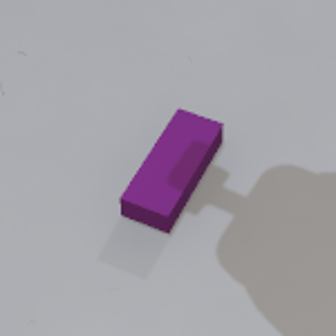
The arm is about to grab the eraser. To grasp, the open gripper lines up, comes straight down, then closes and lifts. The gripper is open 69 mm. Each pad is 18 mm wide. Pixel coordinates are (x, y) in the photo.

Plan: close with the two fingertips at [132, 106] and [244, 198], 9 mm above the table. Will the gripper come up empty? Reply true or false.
false
